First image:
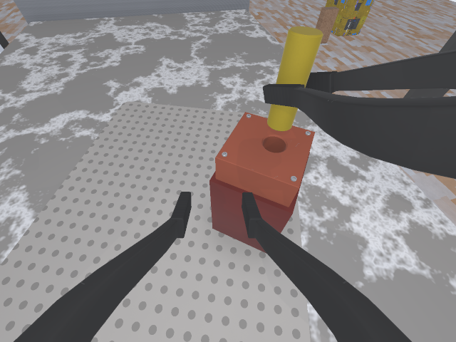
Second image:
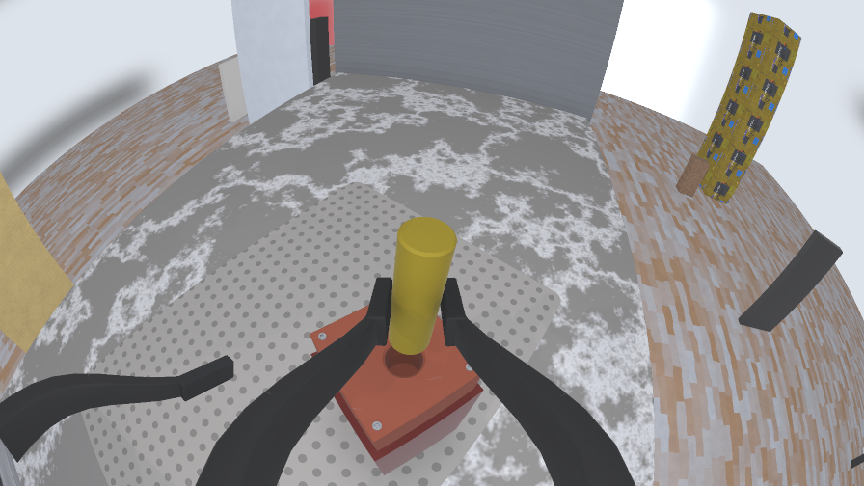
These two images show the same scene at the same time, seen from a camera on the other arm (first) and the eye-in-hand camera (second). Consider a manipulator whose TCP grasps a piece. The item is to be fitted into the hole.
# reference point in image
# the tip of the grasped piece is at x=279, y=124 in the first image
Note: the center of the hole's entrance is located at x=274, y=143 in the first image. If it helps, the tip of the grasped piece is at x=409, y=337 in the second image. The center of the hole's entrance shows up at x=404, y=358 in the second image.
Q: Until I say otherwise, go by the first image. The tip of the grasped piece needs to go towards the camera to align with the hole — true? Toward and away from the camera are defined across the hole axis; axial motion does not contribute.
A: Yes

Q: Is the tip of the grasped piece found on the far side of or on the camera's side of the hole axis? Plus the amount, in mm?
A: Far side, 3.3 mm

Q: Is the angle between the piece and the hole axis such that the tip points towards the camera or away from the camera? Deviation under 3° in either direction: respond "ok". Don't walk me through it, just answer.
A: Towards

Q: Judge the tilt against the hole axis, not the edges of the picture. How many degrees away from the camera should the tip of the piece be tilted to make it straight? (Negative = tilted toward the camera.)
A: 5°
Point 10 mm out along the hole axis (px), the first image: x=277, y=134
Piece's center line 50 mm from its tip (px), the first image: x=299, y=53
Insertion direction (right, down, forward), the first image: [-0.01, 0.62, 0.78]
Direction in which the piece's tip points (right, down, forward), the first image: [-0.04, 0.68, 0.74]
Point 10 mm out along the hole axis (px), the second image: x=404, y=349
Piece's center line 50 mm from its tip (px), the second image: x=423, y=259
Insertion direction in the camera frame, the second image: [-0.07, 0.71, 0.70]
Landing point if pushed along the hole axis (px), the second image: x=408, y=353
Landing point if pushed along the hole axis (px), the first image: x=274, y=140
